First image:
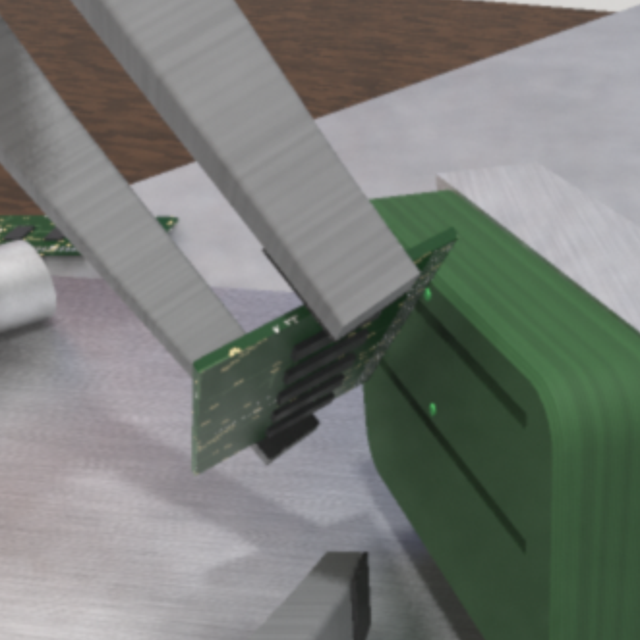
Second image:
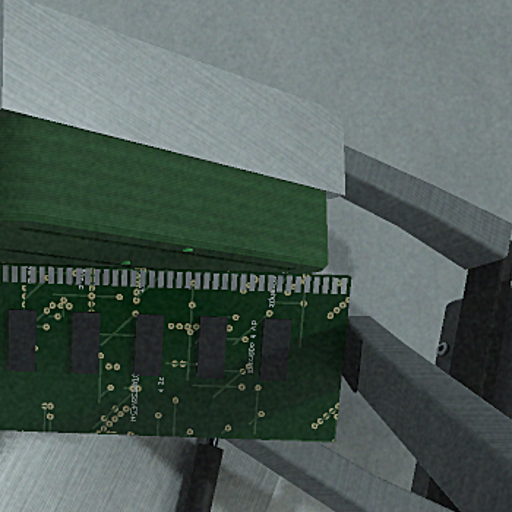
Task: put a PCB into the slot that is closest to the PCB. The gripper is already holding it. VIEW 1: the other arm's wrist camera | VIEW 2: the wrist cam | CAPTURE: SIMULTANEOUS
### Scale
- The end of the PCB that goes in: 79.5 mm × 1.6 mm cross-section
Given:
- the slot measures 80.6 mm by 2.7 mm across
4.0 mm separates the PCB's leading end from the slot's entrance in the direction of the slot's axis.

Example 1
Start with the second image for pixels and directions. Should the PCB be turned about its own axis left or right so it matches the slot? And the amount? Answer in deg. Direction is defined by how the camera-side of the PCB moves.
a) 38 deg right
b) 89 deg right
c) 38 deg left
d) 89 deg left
a
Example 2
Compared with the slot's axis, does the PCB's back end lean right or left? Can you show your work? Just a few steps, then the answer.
Leading end at [169, 269]
30 mm back along its center line: [162, 400]
If it were straight, that would be at [170, 407]
The difference has a component of 8.2 px left
At about 4.55 px/mm, that's 8.2 / 4.55 = 1.8 mm
Its back end leans asin(1.8 / 30) = 3° that way, so its leading end points right
Answer: Left
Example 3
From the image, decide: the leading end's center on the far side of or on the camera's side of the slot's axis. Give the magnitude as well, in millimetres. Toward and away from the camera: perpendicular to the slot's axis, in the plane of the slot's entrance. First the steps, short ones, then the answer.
The second image: leading end at [169, 269], slot at [174, 251]
The first image: leading end at [403, 318], slot at [429, 318]
Let g be the gap along the axis, d the offset away from the second image's camera, and s the offset to the right in the second image
s ≈ -1.1 mm
In the second image it looks 3.8 mm out along the axis: 0.98 g + 0.18 d = 3.8
In the first image it looks -0.6 mm across the axis (down is positive): 0.94 d - 0.33 s = -0.6
Solving: g = 4.1 mm, d = -1.0 mm
Answer: 1.0 mm to the camera's side
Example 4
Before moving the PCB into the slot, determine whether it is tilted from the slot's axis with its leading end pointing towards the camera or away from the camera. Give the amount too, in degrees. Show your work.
If it were straight, the PCB would be seen about 81° from end-on
It's seen about 99° from end-on
Its back end leans 99 - 81 = 18° away from the camera, so its leading end points towards the camera
Answer: 18 deg towards
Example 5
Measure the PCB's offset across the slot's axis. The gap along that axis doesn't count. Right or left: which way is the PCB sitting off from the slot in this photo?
left
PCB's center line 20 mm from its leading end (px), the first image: [297, 375]
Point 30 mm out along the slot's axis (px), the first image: [246, 347]
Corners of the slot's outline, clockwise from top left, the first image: [360, 237], [524, 411], [524, 429], [361, 251]
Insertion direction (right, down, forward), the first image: [0.92, -0.21, 0.33]
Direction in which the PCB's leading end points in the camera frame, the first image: [0.81, -0.51, 0.29]
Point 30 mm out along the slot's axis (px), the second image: [175, 388]
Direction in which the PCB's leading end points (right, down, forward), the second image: [0.04, -0.98, -0.21]
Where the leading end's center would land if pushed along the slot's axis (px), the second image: [169, 251]
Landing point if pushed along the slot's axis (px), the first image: [426, 314]
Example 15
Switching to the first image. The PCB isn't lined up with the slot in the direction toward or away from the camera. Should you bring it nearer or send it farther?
Nearer
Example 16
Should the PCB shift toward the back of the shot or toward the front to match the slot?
Toward the front
